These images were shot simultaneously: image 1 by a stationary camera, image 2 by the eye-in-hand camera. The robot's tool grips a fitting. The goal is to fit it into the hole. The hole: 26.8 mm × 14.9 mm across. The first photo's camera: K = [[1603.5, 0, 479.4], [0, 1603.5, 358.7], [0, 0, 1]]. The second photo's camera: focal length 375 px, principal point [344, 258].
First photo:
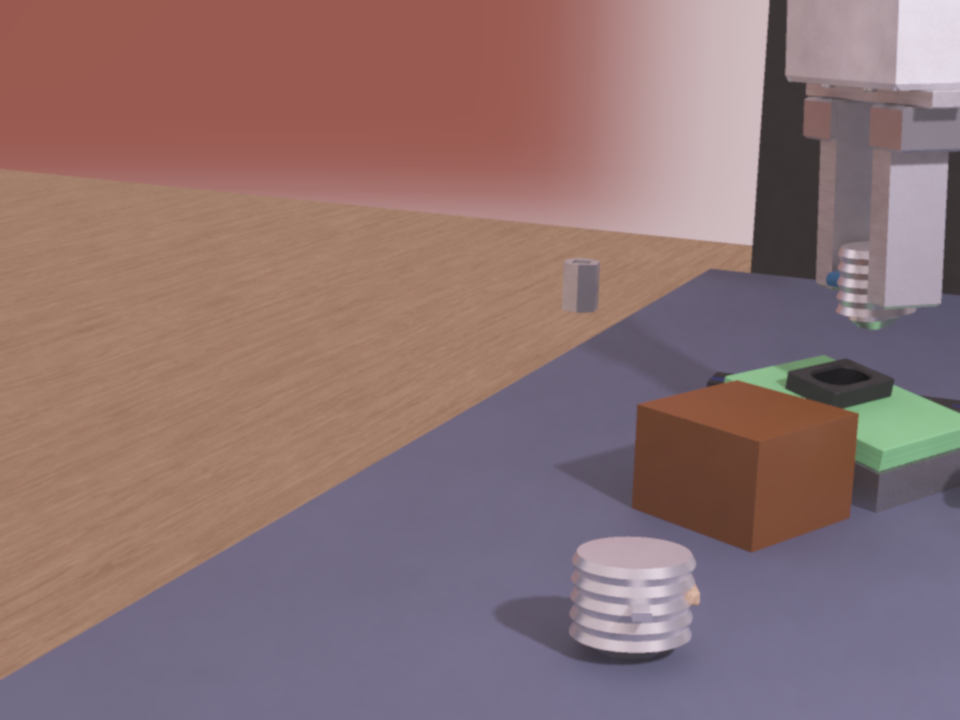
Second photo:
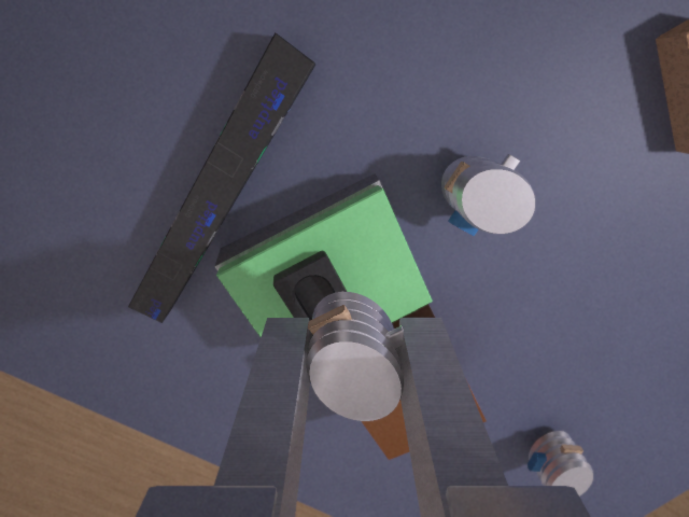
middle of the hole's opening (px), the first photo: [841, 375]
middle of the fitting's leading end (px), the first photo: [875, 326]
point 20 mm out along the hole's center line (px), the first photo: [851, 327]
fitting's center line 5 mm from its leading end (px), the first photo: [876, 313]
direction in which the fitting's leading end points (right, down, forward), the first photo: [0.01, 0.98, 0.21]
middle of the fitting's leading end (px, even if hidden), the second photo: [353, 322]
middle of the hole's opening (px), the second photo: [319, 304]
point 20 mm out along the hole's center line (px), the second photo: [325, 328]
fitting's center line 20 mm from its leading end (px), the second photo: [355, 359]
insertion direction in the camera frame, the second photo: [-0.17, -0.36, 0.92]
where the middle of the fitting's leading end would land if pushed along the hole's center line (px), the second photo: [342, 292]
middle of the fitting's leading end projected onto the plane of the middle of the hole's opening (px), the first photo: [863, 385]

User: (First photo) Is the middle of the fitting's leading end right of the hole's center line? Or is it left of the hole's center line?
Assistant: right

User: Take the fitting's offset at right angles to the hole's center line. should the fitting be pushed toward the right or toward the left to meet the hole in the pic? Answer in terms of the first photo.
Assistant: toward the left

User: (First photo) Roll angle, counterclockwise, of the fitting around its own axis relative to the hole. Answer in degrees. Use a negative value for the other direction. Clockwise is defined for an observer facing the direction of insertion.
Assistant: +4.2

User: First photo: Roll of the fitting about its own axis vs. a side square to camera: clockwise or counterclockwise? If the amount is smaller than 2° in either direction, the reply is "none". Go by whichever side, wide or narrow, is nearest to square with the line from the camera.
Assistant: clockwise

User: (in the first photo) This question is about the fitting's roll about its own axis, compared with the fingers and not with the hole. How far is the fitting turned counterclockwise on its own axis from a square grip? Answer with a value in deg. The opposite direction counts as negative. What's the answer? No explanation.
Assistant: +29.7

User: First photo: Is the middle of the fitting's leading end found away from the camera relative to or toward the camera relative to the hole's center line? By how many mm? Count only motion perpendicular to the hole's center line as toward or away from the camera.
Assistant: 6.6 mm toward

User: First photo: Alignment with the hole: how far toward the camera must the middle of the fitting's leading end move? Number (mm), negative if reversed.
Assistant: -6.6

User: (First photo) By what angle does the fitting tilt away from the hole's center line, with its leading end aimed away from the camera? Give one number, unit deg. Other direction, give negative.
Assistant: -6.2

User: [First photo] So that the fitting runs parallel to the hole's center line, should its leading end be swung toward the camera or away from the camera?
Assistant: away

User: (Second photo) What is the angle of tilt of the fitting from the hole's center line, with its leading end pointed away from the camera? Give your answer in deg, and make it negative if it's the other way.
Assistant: -2.3
